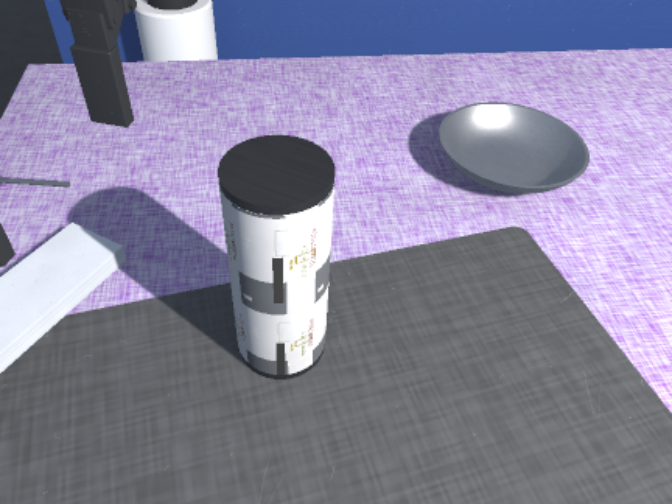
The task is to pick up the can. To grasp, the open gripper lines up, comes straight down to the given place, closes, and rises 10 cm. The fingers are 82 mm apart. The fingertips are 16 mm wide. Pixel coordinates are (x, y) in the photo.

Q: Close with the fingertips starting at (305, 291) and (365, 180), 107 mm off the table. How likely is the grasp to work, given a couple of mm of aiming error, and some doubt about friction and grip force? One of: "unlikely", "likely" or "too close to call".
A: unlikely
